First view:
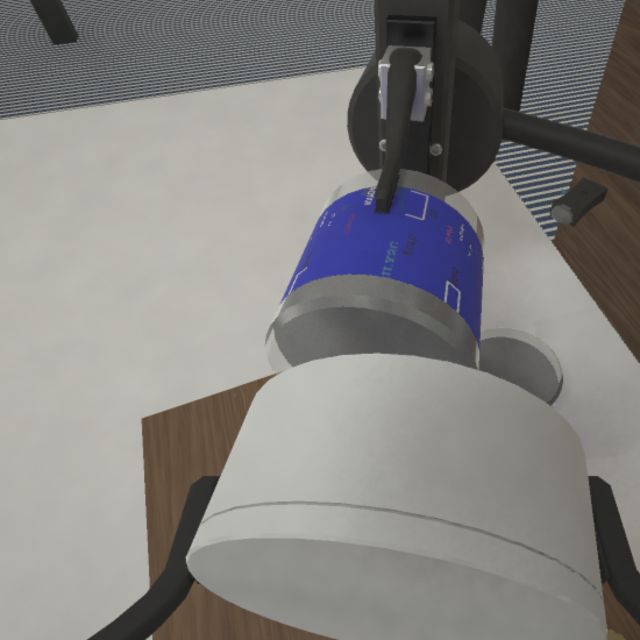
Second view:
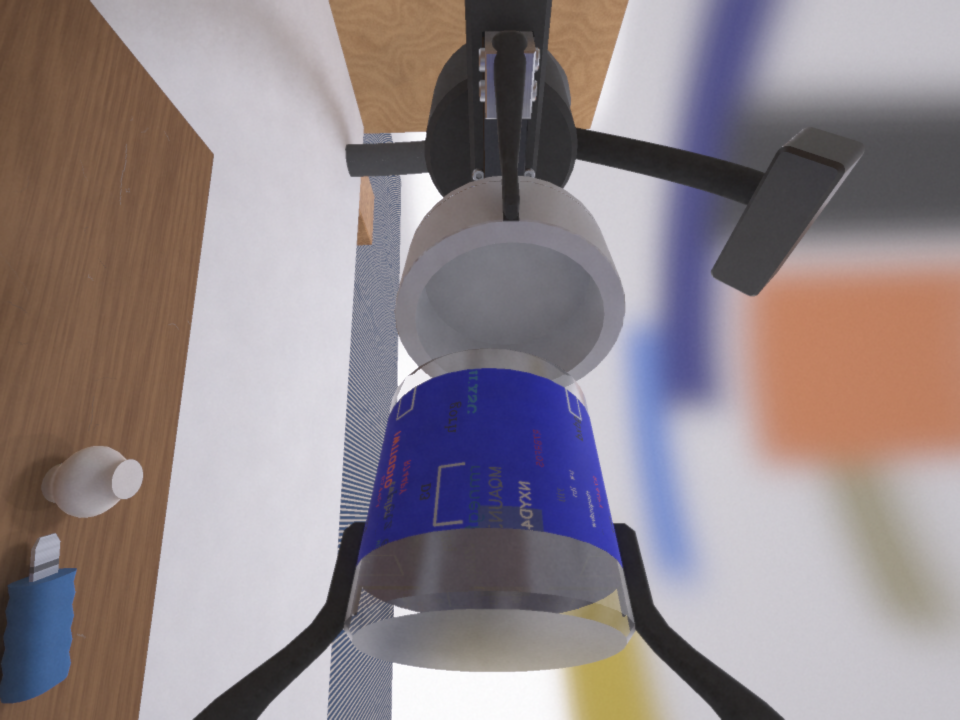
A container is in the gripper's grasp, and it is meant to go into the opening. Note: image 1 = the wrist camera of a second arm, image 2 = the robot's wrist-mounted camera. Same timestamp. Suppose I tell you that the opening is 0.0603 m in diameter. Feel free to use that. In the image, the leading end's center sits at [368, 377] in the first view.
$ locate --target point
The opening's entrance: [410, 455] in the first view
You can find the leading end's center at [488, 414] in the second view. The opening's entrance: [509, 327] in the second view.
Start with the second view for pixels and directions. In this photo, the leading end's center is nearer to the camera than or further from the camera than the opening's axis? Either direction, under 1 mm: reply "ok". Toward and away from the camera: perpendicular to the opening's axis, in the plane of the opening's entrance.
further
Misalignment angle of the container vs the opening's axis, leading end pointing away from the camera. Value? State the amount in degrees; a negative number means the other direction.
0
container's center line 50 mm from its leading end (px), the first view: [397, 257]
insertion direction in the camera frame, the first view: [-0.15, 0.70, -0.70]
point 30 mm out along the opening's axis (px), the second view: [513, 398]
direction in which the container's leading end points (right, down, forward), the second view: [0.01, -0.70, 0.71]
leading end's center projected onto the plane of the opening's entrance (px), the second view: [488, 359]
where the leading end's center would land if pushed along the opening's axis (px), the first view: [348, 459]
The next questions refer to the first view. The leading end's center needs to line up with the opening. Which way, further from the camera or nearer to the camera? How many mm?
nearer, 8.3 mm
